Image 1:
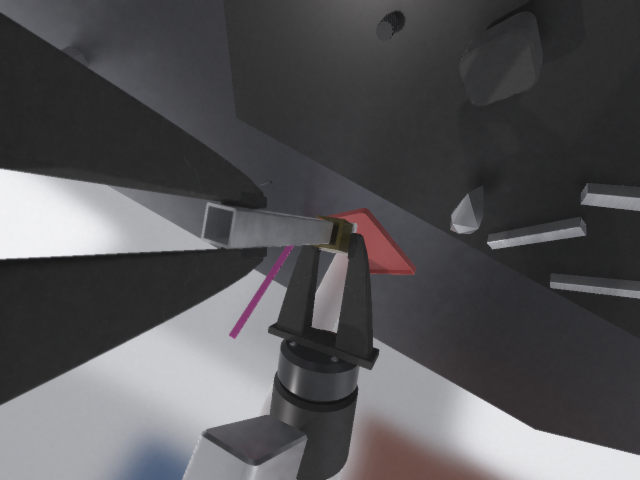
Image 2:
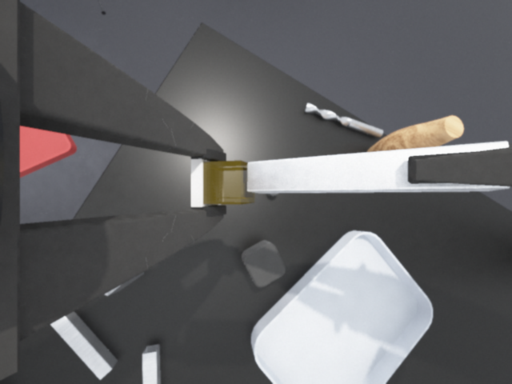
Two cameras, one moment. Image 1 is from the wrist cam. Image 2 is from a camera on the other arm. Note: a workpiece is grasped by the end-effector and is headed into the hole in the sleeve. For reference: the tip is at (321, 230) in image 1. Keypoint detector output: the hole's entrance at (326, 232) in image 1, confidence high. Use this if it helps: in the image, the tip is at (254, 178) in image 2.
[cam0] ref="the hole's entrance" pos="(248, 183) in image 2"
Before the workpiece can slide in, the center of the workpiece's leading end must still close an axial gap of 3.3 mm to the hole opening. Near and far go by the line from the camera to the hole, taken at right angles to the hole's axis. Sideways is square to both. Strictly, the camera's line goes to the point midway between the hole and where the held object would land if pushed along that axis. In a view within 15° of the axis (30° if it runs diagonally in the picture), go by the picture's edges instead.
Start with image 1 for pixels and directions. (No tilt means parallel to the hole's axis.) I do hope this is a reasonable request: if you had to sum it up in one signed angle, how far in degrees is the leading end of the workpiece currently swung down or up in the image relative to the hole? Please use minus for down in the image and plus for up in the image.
+8°
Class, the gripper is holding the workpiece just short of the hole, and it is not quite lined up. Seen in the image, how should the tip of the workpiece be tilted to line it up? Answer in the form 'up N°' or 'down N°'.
down 8°
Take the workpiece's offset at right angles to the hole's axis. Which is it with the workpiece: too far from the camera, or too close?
Too far from the camera, 2.5 mm.
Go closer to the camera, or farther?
Closer.
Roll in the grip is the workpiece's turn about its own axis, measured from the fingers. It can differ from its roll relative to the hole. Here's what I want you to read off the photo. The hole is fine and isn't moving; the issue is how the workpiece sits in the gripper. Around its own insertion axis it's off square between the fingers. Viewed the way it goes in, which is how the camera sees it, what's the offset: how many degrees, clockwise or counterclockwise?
12 degrees clockwise
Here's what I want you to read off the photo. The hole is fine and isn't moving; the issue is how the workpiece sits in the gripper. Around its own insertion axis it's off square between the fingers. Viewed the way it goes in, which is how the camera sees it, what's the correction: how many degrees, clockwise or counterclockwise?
12 degrees counterclockwise
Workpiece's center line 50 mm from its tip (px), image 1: (281, 228)
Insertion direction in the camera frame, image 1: [0.39, 0.13, 0.91]
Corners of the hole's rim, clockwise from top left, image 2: (243, 166), (253, 170), (253, 197), (243, 198)
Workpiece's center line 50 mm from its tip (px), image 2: (358, 173)
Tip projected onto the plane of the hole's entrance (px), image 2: (248, 178)
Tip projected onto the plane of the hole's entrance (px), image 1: (323, 231)
